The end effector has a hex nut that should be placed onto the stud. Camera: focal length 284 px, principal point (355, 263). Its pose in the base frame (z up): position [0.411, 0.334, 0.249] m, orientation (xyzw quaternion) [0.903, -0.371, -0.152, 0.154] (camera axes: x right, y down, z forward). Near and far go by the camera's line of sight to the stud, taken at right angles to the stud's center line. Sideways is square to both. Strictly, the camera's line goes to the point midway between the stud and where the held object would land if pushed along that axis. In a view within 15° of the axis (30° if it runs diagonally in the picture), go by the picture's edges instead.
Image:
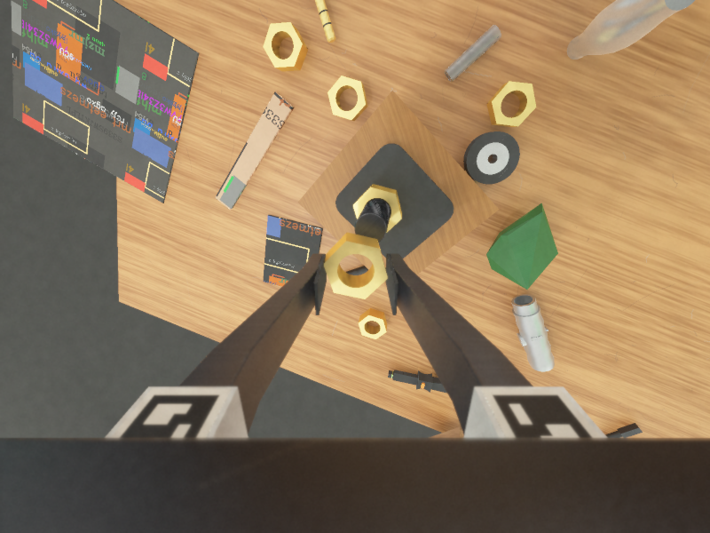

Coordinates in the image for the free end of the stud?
(370, 229)

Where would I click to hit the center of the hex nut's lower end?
(355, 260)

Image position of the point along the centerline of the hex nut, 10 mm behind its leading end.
(355, 268)

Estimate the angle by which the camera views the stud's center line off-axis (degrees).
18

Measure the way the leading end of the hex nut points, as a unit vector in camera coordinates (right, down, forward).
[0.00, -0.38, 0.93]

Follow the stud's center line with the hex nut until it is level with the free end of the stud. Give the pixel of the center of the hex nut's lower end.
(356, 258)

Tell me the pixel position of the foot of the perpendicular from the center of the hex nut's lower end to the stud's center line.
(369, 230)

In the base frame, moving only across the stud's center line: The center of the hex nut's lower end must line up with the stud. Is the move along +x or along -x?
+x

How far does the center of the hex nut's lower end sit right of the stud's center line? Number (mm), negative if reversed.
-0.7

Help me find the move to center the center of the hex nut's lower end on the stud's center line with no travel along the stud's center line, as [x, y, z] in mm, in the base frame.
[15.5, 5.7, 0.0]

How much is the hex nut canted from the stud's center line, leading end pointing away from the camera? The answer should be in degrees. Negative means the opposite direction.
4

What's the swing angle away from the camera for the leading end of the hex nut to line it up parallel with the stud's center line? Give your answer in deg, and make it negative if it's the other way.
-4

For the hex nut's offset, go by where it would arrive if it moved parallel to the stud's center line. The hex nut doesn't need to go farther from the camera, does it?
No, it doesn't.

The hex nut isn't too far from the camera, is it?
Yes, it is.

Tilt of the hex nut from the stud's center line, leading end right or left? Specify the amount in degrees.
8° left

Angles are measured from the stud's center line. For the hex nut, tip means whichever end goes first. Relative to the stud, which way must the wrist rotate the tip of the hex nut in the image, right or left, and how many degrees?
Right, 8 degrees

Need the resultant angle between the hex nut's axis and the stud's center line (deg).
9
